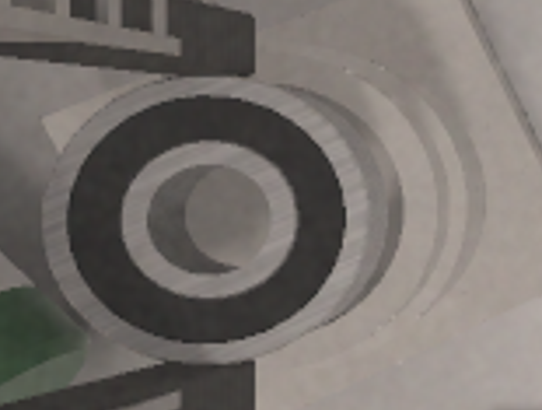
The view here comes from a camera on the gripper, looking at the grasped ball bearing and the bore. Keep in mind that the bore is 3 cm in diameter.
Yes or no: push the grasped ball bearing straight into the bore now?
Yes. It's lined up and straight, so guide it straight in.

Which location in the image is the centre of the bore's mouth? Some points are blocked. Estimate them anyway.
(265, 211)

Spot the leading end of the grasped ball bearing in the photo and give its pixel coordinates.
(242, 214)

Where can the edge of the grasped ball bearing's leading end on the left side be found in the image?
(88, 216)

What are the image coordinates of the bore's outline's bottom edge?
(265, 339)

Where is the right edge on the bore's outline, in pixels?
(404, 210)

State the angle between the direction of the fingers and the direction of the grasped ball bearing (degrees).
15°

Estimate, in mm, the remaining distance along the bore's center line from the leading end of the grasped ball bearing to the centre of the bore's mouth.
Can't tell exactly when looking along the axis: probably 1 to 19 mm. A side view would settle it.

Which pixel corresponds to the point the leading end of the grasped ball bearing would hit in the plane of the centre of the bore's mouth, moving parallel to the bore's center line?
(265, 211)
